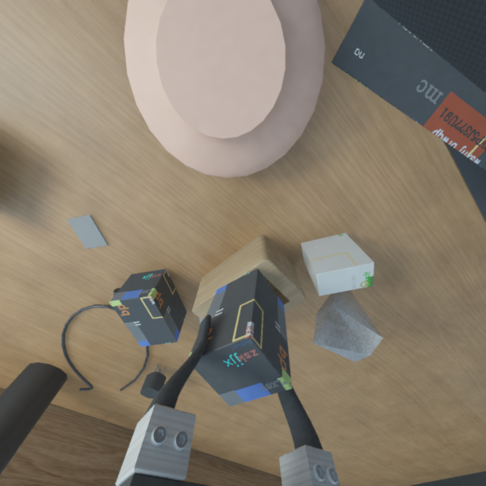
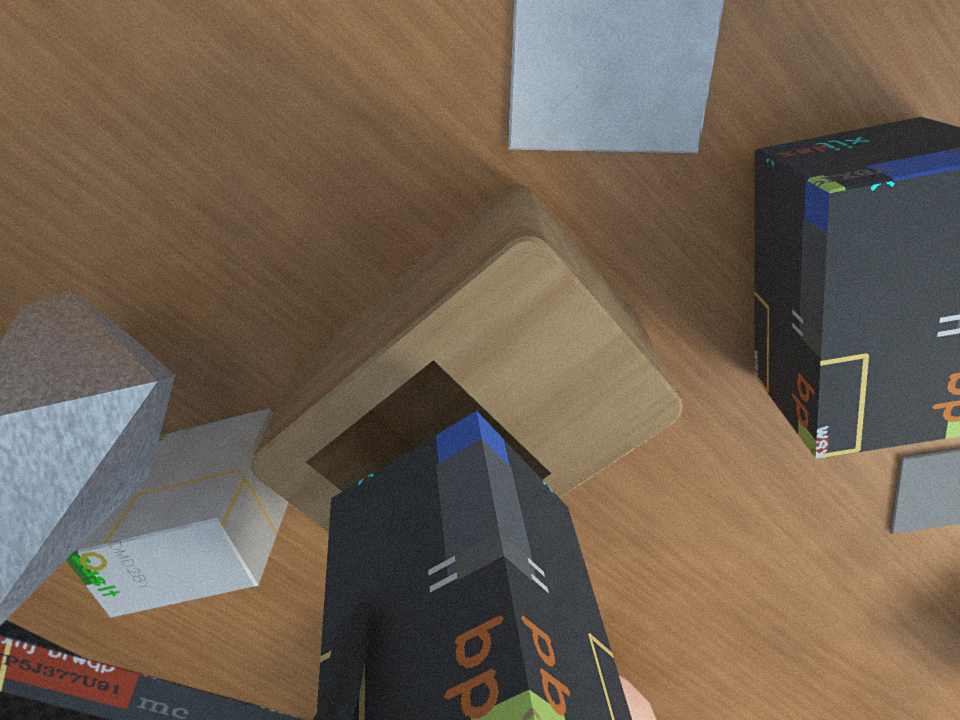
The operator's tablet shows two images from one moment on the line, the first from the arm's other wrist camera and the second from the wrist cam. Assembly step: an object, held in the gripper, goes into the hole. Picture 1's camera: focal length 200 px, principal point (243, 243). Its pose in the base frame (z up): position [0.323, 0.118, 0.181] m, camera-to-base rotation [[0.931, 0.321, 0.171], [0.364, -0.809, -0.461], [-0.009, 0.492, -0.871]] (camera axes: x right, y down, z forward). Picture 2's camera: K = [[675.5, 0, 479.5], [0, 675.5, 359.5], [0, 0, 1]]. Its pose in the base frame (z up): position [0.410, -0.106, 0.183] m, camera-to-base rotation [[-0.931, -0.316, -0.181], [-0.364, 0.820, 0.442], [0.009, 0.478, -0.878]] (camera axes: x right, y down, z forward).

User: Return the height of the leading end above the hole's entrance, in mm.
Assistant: 4.3 mm
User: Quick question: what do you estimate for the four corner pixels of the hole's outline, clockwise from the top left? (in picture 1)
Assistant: (223, 297), (260, 272), (290, 301), (253, 322)
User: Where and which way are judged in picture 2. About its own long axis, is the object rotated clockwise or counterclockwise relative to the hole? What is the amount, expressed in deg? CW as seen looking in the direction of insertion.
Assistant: Clockwise, 7°
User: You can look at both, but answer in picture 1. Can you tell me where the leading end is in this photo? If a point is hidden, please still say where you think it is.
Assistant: (250, 297)
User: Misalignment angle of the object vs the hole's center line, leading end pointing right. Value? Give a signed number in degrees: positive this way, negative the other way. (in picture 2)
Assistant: -7
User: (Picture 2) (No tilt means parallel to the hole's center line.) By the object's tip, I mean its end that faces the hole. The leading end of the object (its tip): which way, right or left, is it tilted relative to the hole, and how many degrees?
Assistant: Left, 7°
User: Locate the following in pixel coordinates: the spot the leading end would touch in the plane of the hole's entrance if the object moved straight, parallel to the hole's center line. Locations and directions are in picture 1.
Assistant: (250, 293)
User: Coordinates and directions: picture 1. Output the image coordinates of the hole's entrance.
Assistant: (256, 299)
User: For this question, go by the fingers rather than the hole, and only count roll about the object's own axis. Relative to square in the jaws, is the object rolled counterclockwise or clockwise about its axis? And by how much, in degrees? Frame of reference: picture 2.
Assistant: Clockwise, 23°
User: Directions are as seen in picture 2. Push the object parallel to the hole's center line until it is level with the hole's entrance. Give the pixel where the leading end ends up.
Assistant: (454, 490)
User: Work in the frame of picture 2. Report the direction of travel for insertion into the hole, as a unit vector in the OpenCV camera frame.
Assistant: [-0.01, -0.48, 0.88]
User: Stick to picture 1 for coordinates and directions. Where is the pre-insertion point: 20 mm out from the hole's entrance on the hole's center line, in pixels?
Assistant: (258, 317)
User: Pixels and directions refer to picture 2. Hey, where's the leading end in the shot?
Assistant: (453, 501)
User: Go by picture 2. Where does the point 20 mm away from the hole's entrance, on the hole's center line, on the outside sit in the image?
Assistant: (424, 522)
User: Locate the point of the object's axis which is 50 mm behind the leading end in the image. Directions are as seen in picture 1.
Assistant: (243, 344)
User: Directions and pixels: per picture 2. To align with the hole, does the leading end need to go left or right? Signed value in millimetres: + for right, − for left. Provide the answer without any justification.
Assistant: -6.6
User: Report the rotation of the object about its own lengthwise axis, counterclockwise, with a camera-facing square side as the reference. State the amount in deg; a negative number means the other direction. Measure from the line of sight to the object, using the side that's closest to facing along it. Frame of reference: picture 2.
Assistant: 30
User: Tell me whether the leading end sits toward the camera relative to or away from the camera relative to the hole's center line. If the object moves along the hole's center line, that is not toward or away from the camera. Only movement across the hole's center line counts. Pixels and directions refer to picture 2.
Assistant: Away
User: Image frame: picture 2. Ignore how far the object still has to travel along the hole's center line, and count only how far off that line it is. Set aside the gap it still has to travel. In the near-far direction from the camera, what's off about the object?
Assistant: It's too far from the camera.
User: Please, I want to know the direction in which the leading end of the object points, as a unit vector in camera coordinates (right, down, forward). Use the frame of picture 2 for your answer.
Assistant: [-0.13, -0.59, 0.80]
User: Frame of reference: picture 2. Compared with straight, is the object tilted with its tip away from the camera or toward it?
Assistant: It's tilted with its tip toward the camera.
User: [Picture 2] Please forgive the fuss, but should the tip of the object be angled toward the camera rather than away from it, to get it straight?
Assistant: No
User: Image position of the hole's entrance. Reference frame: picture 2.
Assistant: (429, 467)
